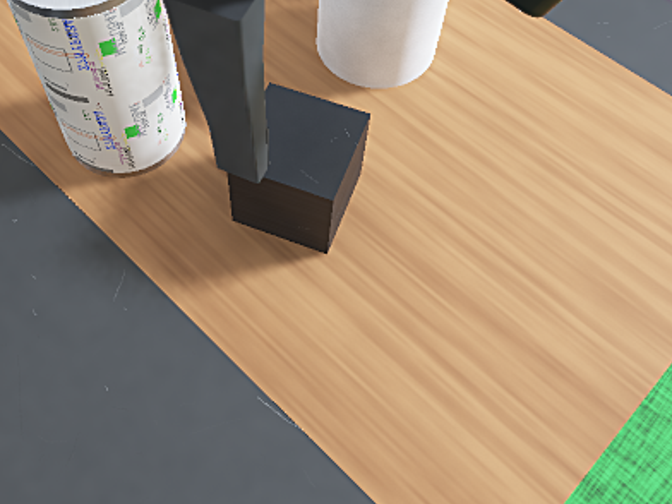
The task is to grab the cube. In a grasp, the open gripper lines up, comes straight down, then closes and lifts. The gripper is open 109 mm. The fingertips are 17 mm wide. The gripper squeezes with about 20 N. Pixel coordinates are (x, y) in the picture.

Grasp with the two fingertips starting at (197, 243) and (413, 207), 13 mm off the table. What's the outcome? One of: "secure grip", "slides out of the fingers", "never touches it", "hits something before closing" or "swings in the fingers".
slides out of the fingers
